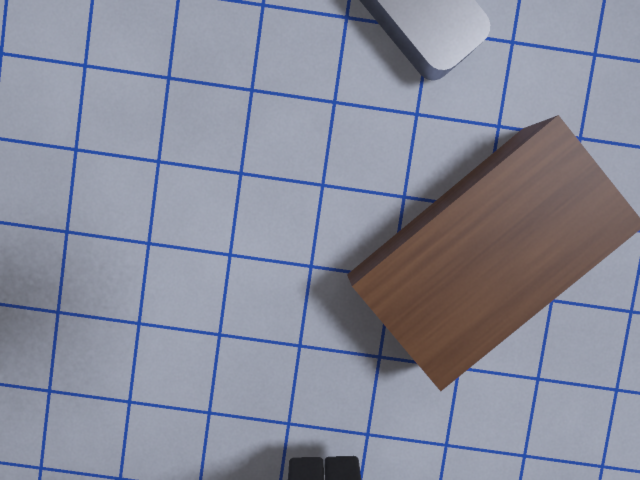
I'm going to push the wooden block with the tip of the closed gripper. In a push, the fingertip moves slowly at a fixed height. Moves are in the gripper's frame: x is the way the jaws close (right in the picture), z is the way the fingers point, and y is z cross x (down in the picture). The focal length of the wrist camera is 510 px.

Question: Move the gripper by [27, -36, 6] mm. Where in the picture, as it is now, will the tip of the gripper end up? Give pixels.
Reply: [427, 332]

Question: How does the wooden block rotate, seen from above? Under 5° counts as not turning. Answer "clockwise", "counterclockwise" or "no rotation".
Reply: no rotation
